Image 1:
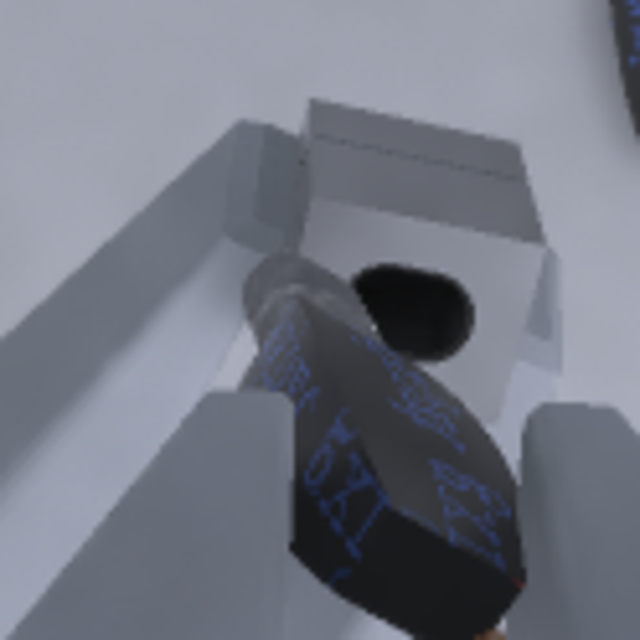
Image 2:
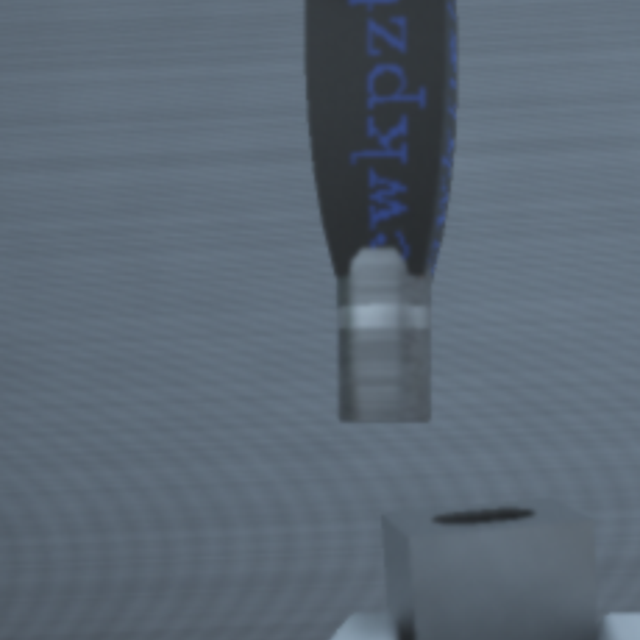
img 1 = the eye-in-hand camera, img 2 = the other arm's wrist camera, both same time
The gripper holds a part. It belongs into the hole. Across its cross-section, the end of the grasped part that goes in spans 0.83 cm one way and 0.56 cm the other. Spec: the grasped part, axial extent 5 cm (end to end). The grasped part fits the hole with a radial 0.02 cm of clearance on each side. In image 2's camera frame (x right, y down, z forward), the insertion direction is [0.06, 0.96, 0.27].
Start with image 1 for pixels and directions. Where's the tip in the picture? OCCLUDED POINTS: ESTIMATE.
(302, 303)
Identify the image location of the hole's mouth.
(406, 314)
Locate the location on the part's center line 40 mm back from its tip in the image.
(397, 516)
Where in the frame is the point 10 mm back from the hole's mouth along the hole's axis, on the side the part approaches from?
(413, 370)
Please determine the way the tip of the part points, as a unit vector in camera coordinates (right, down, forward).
[-0.12, -0.33, 0.93]
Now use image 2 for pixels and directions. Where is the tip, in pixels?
(384, 422)
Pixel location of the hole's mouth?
(483, 516)
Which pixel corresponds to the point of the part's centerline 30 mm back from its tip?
(383, 67)
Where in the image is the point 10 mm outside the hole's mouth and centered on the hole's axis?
(477, 403)
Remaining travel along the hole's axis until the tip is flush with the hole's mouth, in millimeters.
9 mm
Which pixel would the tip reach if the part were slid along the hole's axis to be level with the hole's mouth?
(391, 520)
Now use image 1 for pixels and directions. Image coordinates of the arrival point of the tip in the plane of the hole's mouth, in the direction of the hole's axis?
(301, 257)
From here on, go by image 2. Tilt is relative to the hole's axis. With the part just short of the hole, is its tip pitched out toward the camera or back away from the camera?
Out toward the camera
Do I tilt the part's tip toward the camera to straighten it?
No.
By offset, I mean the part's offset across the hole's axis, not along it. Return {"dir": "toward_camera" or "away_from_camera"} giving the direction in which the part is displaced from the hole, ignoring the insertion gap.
{"dir": "away_from_camera"}
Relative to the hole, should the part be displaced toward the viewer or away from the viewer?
Toward the viewer
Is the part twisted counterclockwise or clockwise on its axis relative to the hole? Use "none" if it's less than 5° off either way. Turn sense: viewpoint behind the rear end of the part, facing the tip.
clockwise
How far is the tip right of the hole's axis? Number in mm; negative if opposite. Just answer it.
-8
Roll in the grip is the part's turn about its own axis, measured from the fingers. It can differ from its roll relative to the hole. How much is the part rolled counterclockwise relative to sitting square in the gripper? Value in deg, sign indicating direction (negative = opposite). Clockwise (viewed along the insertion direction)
-31
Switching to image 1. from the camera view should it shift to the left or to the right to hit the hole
to the right
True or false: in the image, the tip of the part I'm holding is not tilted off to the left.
False
